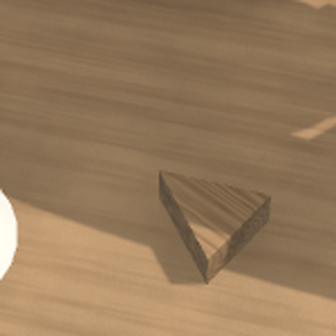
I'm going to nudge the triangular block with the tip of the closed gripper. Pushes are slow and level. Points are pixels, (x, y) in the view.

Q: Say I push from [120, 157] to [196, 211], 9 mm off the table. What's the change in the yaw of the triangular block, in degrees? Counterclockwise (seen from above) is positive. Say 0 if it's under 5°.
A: 0
